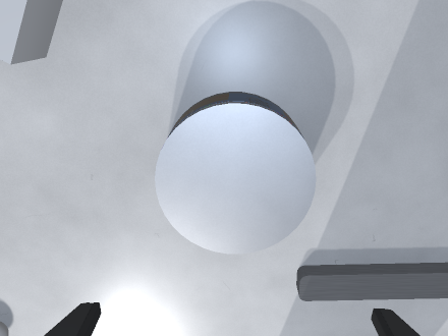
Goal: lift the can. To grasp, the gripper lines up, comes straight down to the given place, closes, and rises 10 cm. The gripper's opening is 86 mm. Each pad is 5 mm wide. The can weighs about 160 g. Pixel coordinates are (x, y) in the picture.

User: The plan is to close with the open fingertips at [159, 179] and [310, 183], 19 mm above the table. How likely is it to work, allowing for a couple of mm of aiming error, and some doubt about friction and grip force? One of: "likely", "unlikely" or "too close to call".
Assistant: too close to call
